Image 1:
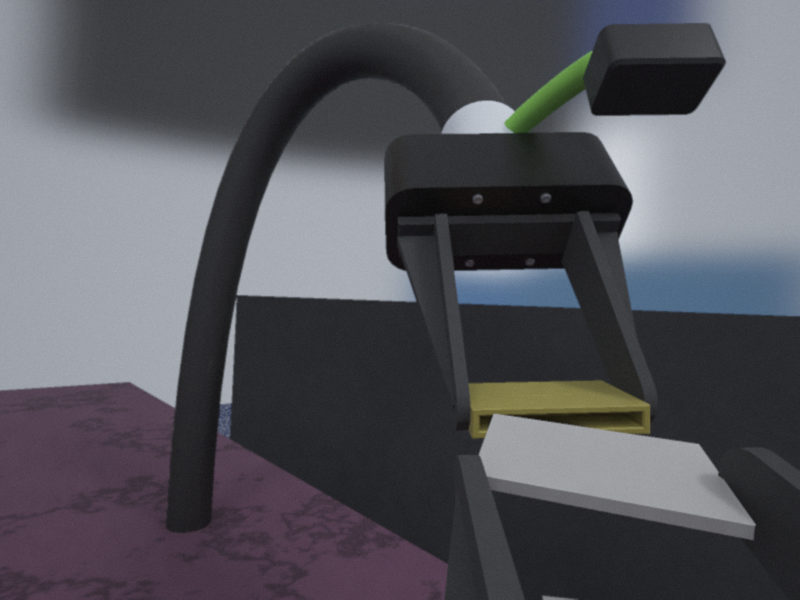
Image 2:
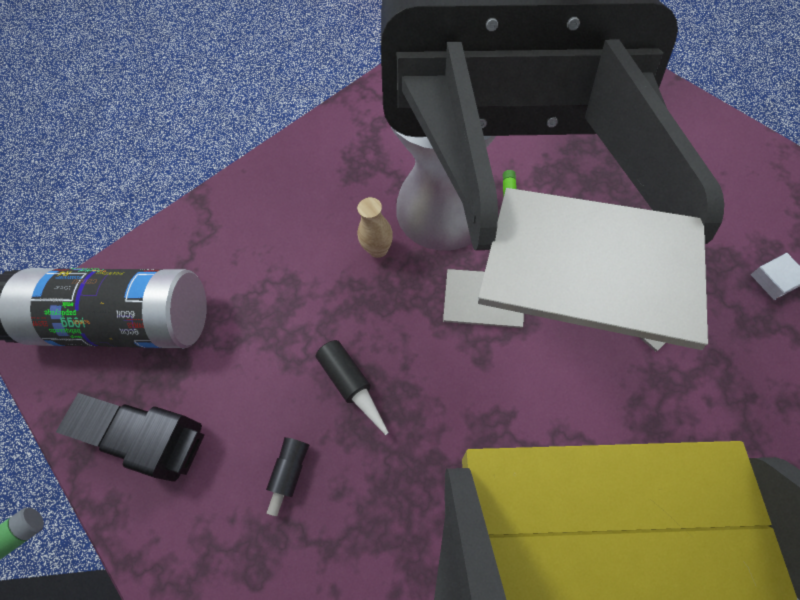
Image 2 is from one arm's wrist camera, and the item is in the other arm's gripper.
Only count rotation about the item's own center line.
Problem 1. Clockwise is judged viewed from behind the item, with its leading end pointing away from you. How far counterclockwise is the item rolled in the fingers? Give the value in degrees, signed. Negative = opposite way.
-4

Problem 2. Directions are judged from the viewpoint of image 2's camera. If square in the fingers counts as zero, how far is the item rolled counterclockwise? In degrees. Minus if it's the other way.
4
